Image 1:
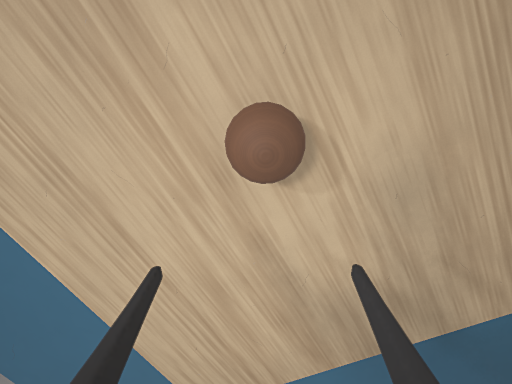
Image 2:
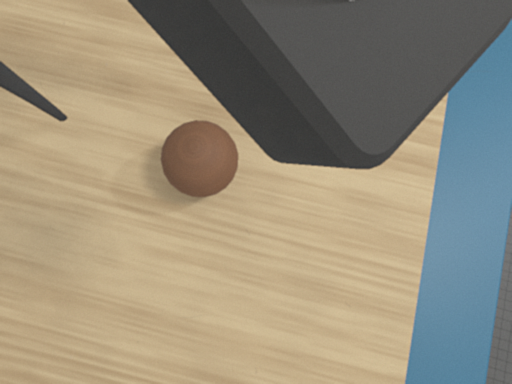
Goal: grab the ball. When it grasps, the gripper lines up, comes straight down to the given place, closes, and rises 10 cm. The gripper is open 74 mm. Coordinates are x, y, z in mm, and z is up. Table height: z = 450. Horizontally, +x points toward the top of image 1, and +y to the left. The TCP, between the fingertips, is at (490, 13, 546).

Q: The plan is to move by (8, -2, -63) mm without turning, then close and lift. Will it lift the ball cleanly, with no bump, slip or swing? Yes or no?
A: No

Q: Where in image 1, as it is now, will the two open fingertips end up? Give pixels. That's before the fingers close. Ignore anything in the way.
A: (197, 187) and (324, 185)

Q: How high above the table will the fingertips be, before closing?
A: 33 mm
